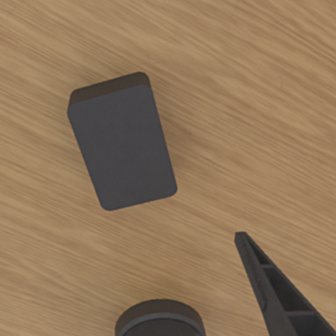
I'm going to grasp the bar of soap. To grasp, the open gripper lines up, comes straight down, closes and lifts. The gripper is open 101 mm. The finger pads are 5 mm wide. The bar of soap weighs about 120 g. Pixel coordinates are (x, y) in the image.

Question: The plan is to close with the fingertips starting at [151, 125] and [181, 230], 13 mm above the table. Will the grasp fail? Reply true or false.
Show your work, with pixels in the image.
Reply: Way in: a finger hits the bar of soap at [156, 132].
Answer: true
